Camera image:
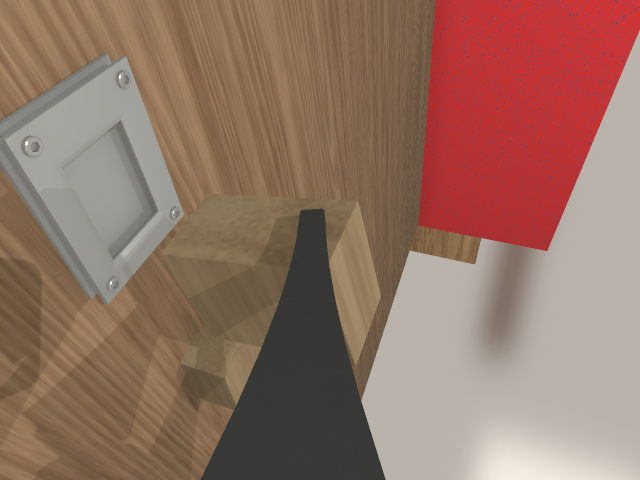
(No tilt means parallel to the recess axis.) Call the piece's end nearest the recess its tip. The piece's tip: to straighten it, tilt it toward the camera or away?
Toward, by 8°.

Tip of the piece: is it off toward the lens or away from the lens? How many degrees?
Away from the lens, 8°

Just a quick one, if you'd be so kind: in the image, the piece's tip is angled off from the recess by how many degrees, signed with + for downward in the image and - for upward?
+6°

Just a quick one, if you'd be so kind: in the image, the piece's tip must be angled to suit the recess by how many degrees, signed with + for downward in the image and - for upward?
-6°

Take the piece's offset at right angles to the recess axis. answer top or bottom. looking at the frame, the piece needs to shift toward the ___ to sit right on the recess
top
